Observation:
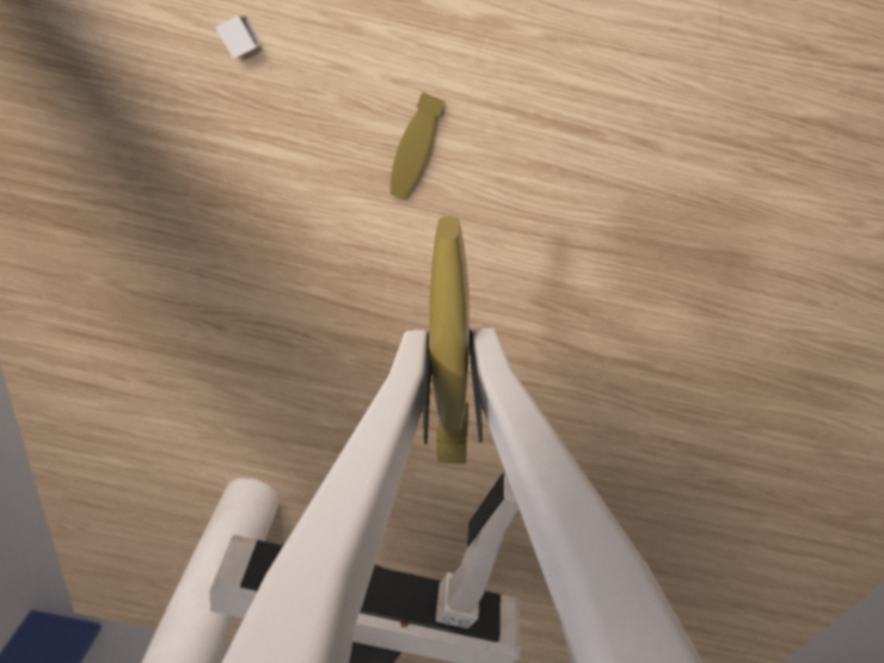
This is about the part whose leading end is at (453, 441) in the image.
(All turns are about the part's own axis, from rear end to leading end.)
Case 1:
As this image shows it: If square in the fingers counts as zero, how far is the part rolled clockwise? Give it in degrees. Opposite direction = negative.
6

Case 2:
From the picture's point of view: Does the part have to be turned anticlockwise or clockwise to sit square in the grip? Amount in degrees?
anticlockwise, 6 deg

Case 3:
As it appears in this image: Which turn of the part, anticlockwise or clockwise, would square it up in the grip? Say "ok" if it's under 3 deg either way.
anticlockwise
